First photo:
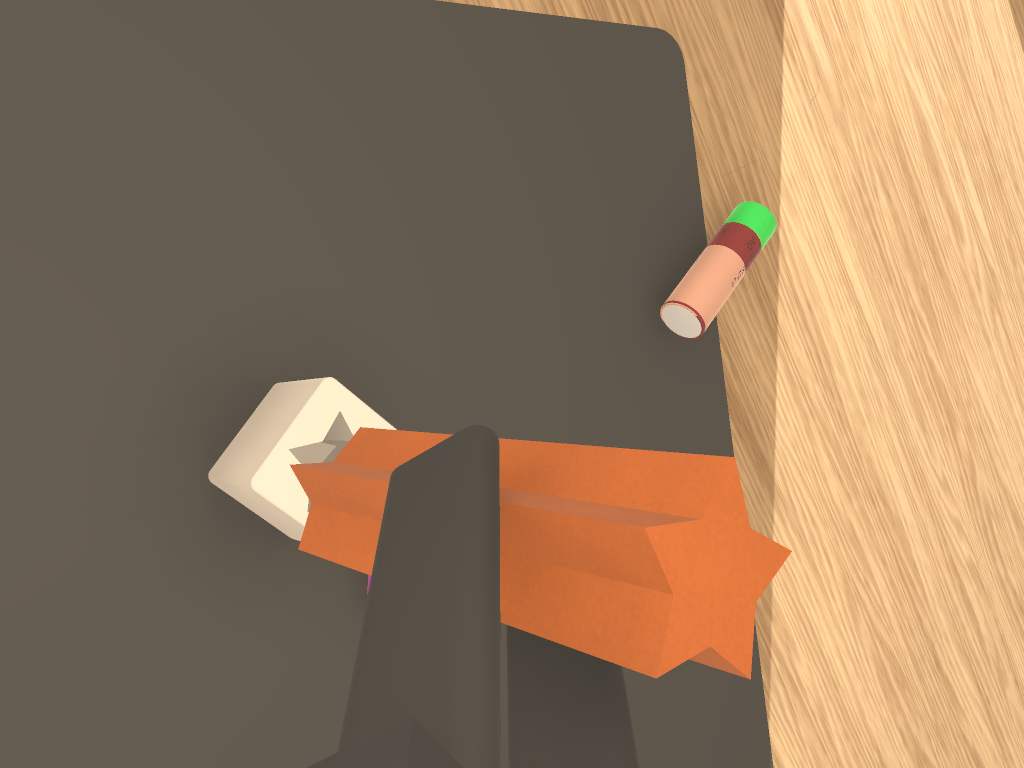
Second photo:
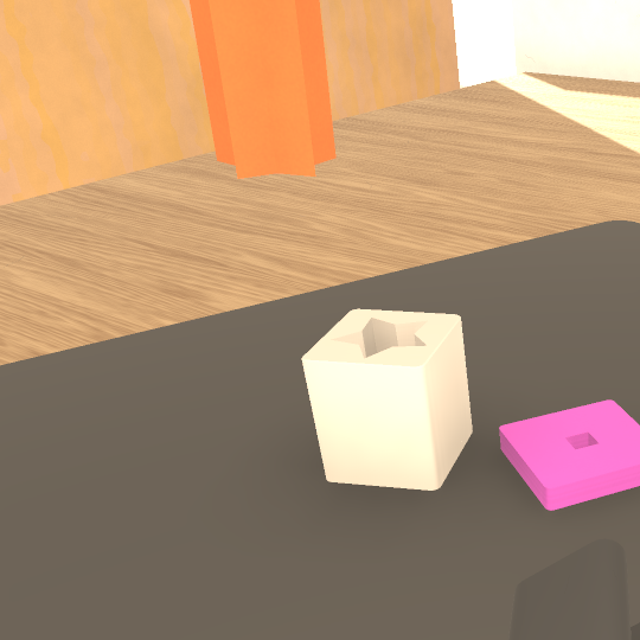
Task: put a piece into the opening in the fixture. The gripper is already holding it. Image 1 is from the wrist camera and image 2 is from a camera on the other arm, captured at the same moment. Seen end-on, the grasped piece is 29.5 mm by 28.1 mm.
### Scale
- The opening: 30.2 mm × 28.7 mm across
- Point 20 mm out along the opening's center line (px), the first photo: (369, 468)
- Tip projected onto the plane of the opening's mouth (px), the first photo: (265, 482)
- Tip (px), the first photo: (347, 496)

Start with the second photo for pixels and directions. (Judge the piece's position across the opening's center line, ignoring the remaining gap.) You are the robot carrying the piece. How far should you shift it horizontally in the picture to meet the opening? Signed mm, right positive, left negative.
+20.5 mm
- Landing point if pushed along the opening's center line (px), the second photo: (315, 355)
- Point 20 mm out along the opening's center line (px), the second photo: (374, 272)
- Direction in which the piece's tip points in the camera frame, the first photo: [-0.61, 0.00, 0.80]

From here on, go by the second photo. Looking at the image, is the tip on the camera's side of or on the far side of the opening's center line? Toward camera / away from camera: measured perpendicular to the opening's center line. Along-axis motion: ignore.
Camera's side

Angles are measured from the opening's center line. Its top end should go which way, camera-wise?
Away from the camera.

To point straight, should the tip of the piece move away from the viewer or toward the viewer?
toward

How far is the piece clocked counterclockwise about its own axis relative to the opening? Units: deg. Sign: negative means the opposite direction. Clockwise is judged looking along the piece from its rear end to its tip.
-10

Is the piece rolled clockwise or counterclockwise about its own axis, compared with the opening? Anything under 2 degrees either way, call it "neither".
Clockwise
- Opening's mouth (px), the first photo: (339, 465)
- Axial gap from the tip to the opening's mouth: 54.2 mm

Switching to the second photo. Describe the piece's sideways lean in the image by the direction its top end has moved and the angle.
Right, 3°
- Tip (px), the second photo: (277, 164)
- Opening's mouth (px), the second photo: (384, 335)
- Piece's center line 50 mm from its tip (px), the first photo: (477, 524)
